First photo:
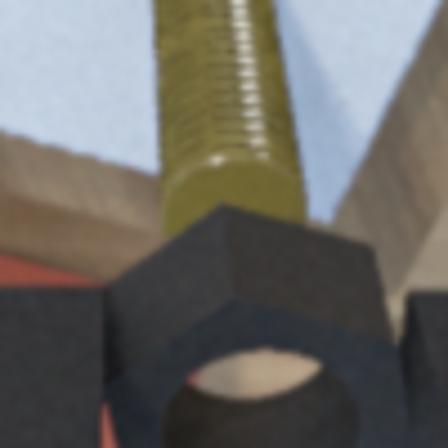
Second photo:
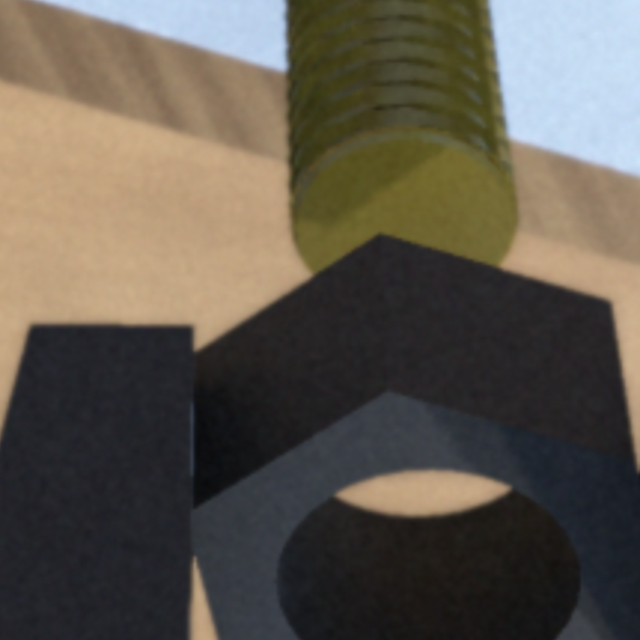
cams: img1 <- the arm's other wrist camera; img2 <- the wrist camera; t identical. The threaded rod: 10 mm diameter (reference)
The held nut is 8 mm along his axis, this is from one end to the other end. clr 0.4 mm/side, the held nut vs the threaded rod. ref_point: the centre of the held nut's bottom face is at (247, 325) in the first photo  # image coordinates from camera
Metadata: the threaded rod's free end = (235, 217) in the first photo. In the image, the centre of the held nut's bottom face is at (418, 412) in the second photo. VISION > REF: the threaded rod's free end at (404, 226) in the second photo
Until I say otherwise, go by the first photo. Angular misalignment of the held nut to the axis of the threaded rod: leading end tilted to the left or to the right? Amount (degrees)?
0.8 degrees left

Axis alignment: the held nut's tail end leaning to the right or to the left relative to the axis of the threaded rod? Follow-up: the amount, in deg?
0.8 degrees right
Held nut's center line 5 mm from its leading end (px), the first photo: (255, 385)

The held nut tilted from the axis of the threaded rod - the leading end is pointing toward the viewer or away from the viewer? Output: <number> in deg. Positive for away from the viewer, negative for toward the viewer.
0.8
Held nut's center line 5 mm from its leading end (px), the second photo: (423, 509)

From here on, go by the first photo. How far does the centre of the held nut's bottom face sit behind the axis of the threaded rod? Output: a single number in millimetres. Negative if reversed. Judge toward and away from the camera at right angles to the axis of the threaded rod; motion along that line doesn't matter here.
-0.4
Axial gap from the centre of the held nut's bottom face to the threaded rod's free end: 10.6 mm
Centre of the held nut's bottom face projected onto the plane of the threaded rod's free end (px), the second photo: (404, 233)
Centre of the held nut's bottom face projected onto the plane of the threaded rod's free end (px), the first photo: (235, 213)
